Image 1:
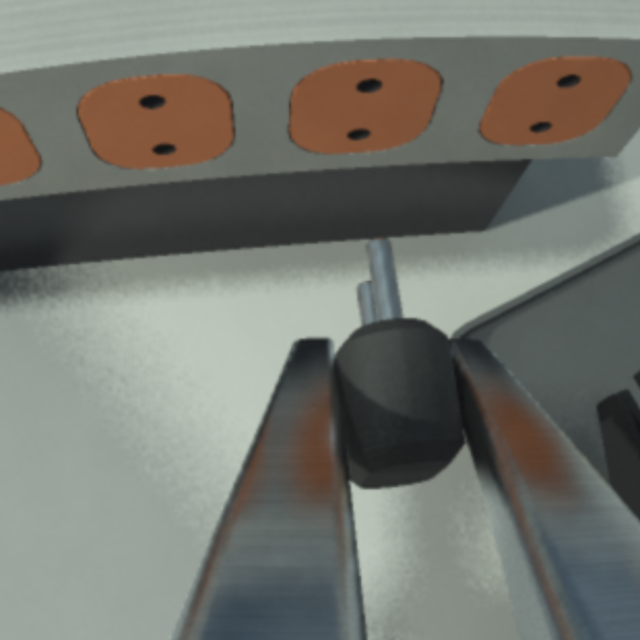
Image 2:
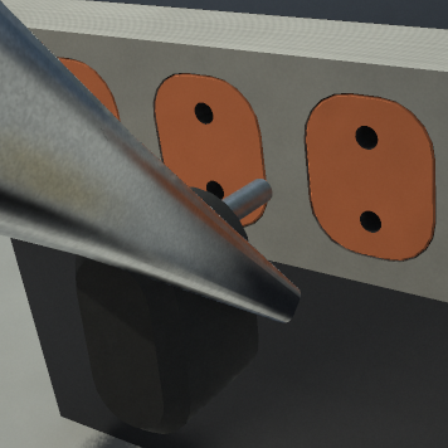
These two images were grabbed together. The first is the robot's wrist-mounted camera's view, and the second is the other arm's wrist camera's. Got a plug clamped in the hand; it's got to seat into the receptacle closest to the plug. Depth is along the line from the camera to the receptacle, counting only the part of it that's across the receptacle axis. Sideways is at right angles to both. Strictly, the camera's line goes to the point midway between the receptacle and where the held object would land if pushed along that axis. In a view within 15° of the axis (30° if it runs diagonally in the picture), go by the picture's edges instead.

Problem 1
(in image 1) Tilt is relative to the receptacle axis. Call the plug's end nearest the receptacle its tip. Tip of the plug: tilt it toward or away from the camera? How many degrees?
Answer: Toward, 3.7°
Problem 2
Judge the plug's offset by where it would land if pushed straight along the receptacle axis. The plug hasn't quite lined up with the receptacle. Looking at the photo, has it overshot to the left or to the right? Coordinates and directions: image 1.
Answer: It has overshot to the left.
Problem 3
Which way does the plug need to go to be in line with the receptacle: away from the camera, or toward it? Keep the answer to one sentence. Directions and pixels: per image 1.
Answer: It needs to go away from the camera.
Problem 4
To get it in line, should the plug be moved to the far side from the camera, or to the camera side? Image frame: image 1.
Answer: To the far side from the camera, 3.1 mm.
